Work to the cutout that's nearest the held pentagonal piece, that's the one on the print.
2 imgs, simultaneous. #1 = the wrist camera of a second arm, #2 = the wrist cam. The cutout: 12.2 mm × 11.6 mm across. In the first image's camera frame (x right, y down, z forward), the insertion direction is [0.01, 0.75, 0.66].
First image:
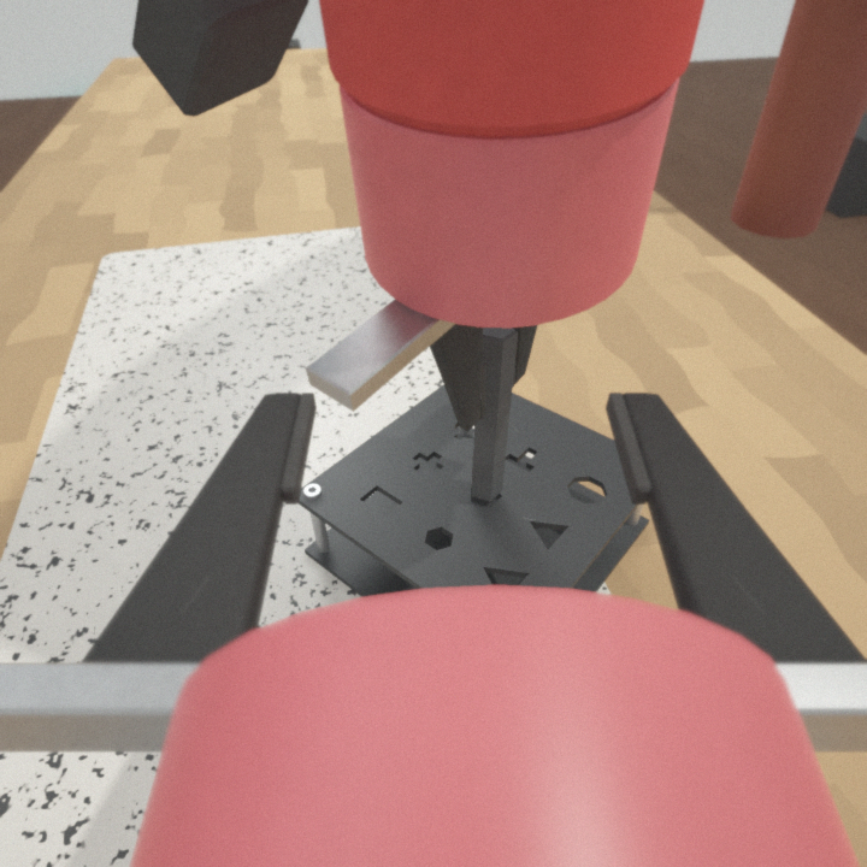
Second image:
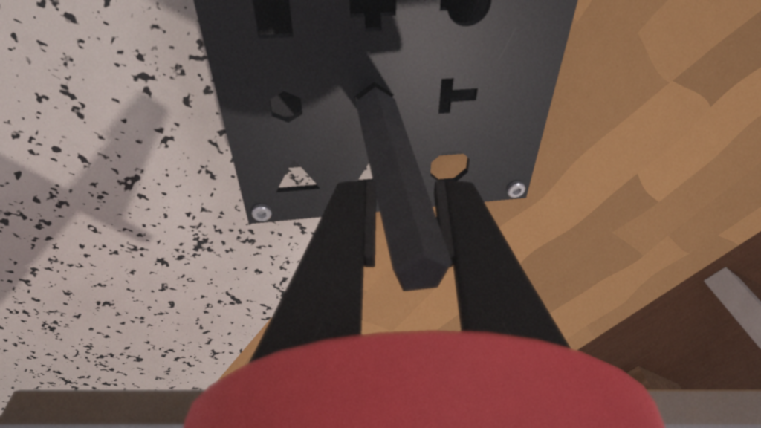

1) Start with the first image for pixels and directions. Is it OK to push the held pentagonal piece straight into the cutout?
Yes. It's lined up and straight, so push it straight in.
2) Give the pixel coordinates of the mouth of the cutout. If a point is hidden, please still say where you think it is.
[484, 495]
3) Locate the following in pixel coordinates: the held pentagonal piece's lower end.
[485, 490]
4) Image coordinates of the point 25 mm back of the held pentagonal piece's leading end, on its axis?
[488, 439]
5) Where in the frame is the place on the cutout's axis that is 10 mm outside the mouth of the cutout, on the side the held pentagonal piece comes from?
[486, 476]
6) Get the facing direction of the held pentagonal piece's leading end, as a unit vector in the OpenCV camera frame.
[0.00, 0.75, 0.66]
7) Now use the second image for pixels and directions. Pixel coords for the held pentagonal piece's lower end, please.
[374, 105]
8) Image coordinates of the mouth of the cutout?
[374, 101]
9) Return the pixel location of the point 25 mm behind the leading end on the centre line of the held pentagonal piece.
[388, 151]
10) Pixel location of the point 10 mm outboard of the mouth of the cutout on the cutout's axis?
[378, 118]
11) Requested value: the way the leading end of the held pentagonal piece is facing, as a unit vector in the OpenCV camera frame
[-0.15, -0.66, 0.74]
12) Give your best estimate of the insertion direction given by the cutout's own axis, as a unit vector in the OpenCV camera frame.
[-0.15, -0.66, 0.74]
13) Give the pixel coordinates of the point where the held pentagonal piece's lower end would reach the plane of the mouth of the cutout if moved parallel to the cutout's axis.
[373, 101]
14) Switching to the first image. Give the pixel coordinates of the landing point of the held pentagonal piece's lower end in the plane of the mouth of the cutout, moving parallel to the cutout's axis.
[484, 495]
